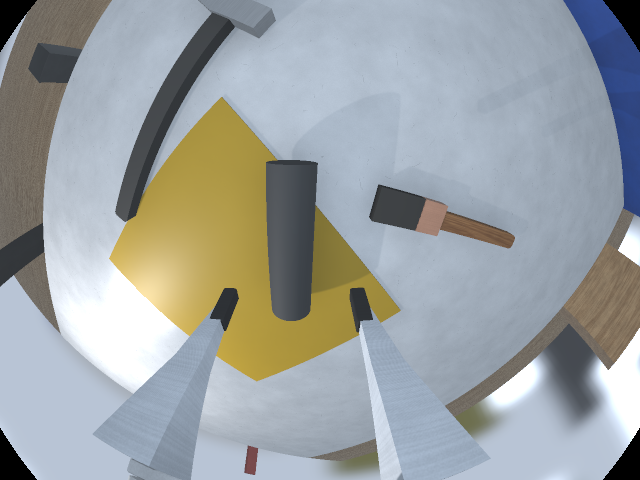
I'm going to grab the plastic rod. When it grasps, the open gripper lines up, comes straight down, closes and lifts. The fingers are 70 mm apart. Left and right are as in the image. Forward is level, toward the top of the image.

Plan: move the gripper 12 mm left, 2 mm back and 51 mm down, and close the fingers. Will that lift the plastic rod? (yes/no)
no

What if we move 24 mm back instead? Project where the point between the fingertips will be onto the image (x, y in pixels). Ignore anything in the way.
(295, 321)

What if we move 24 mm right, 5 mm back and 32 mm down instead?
(328, 272)

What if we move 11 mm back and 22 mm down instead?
(295, 288)

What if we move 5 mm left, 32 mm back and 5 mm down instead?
(289, 324)

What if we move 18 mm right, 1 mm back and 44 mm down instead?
(319, 259)

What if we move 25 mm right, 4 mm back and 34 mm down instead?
(329, 269)

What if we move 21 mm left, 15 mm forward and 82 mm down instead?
(275, 223)

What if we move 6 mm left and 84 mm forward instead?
(272, 150)
